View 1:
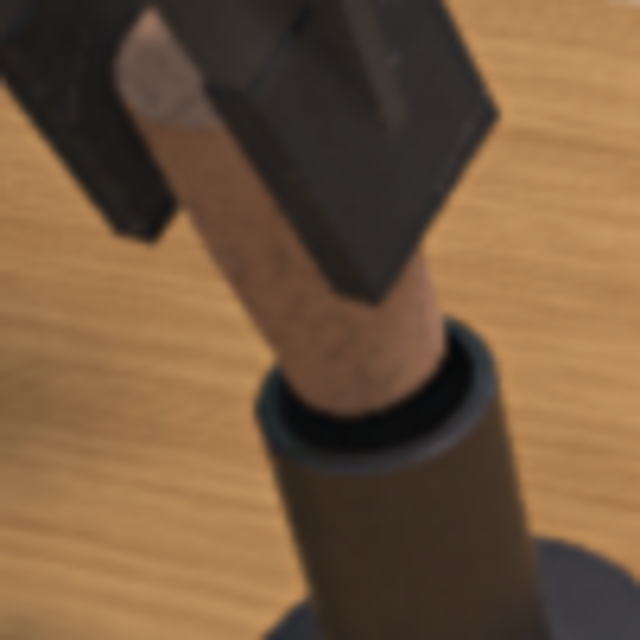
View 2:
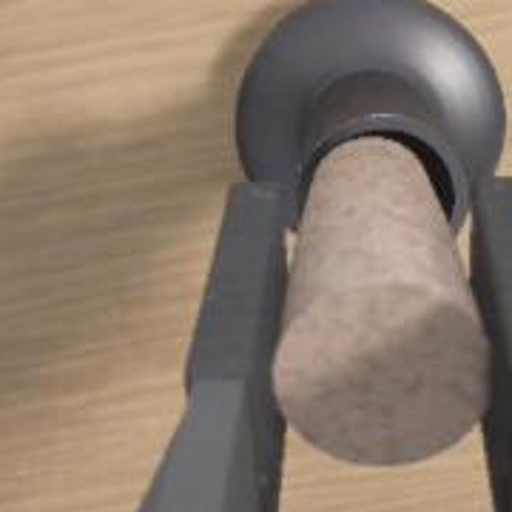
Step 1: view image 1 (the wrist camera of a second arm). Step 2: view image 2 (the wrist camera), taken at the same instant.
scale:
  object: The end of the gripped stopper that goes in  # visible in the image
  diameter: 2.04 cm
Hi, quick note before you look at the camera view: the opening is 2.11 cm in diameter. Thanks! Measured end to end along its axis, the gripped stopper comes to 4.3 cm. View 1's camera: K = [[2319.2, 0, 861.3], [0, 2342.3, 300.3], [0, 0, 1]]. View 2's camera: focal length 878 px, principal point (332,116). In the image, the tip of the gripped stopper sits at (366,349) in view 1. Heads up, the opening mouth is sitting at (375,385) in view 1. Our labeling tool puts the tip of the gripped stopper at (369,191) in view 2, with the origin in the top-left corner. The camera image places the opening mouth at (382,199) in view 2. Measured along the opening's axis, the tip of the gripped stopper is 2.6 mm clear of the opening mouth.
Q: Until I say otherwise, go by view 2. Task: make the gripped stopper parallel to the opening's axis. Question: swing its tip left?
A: Yes
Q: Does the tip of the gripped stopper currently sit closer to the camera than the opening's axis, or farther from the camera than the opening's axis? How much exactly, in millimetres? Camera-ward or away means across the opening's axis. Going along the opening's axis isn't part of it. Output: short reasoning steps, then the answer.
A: View 2: tip at (369,191), opening at (382,199)
View 1: tip at (366,349), opening at (375,385)
Let g be the gap along the axis, d the offset away from view 2's camera, and s the offset to the right in view 2
s ≈ -1.7 mm
In view 2 it looks -1.3 mm out along the axis: 0.29 g + 0.96 d + 0.02 s = -1.3
In view 1 it looks 3.8 mm out along the axis: 0.76 g - 0.51 d - 0.39 s = 3.8
Solving: g = 2.7 mm, d = -2.1 mm
So: Closer, 2.1 mm
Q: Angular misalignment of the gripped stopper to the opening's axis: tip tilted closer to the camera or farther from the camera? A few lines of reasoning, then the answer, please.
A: Tip at (369,191)
30 mm back along its center line: (378,307)
If it were straight, that would be at (380,269)
The difference has a component of 38.8 px farther from the camera
At about 8.52 px/mm, that's 38.8 / 8.52 = 4.6 mm
Its tail end leans asin(4.6 / 30) = 9° that way, so its tip points closer to the camera
So: Closer
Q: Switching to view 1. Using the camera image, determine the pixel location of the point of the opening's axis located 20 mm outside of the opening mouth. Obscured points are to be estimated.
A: (337,234)
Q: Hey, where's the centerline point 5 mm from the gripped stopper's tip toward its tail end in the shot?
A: (352,318)
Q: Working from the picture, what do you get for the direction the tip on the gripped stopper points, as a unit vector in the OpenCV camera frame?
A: [0.13, 0.66, 0.74]
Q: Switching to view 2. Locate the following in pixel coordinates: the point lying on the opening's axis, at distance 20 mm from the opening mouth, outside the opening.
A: (391,245)
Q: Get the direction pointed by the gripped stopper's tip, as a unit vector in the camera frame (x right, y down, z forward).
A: [0.01, -0.35, 0.94]
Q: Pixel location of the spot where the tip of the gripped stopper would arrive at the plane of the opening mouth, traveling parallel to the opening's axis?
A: (369,186)
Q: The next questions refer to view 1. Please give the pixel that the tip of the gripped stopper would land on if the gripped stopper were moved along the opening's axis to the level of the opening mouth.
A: (371,368)
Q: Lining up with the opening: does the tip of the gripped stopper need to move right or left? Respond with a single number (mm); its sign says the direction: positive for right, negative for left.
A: 0.0
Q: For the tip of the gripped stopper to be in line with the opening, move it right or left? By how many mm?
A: 0.0 mm
